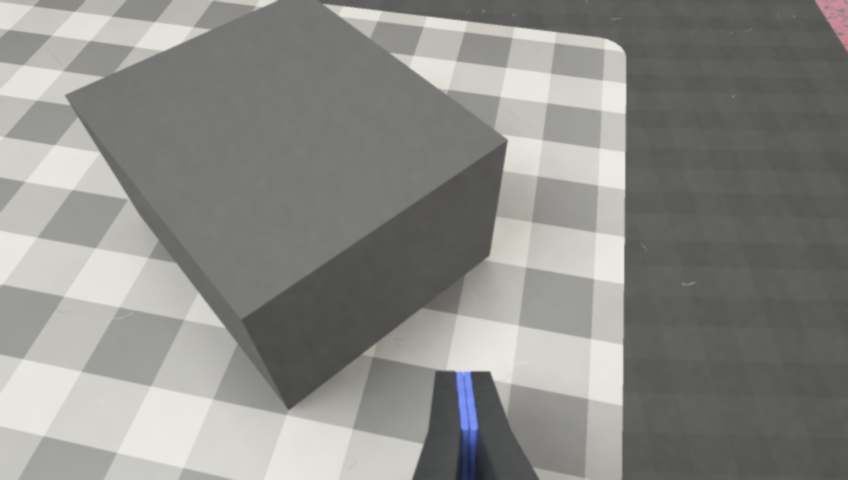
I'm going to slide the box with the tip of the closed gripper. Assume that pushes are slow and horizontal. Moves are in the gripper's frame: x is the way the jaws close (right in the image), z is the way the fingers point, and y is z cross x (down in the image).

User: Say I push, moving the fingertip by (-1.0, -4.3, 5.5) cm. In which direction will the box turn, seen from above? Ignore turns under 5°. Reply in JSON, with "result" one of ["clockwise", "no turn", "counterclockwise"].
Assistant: {"result": "counterclockwise"}
